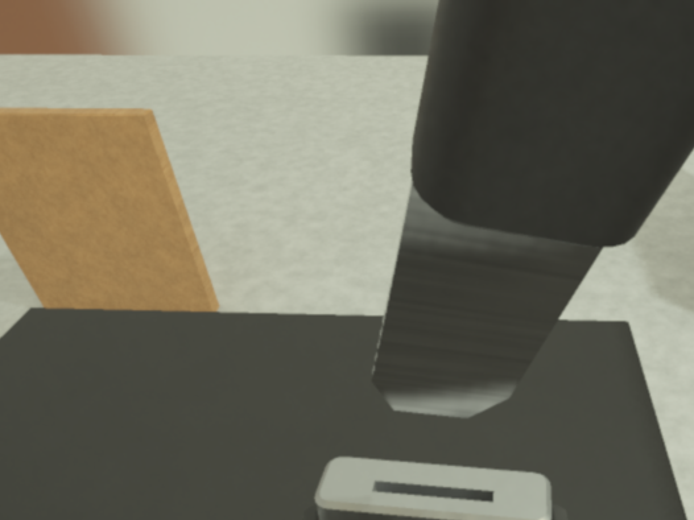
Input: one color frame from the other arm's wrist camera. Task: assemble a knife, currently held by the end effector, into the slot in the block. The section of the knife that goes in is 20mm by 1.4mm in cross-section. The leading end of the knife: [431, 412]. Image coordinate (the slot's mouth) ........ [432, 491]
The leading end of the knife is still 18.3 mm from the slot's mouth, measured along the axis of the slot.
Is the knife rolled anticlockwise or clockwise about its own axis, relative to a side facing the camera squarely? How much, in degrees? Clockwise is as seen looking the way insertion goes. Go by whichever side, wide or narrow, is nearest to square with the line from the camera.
18 degrees anticlockwise
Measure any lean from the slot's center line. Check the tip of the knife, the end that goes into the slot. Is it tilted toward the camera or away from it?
Away from it
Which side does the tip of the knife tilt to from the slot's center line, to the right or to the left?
Left
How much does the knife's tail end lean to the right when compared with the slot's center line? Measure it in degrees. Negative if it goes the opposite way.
12
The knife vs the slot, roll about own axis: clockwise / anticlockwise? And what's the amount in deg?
9 degrees anticlockwise
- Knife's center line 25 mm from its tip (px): [472, 312]
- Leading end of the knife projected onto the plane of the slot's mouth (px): [433, 490]
